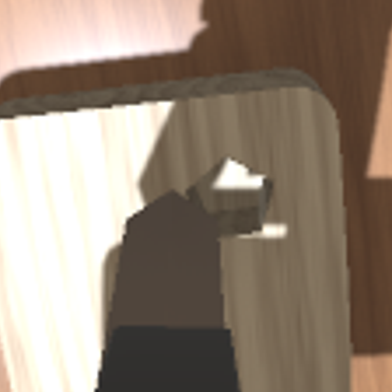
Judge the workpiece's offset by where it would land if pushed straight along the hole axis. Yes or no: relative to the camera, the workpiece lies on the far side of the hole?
Yes
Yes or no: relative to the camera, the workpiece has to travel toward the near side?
Yes
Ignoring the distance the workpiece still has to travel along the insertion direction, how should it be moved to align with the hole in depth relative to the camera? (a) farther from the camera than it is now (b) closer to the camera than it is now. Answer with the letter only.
b
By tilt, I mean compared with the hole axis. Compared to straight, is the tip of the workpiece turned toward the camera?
Yes
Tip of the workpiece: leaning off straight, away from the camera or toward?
Toward
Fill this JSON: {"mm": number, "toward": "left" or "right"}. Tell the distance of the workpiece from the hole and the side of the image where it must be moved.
{"mm": 11.8, "toward": "right"}
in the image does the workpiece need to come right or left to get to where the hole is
right
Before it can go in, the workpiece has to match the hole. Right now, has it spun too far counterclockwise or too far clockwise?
clockwise
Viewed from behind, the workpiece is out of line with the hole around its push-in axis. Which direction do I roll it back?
Counterclockwise
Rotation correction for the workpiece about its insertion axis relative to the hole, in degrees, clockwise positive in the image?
-7
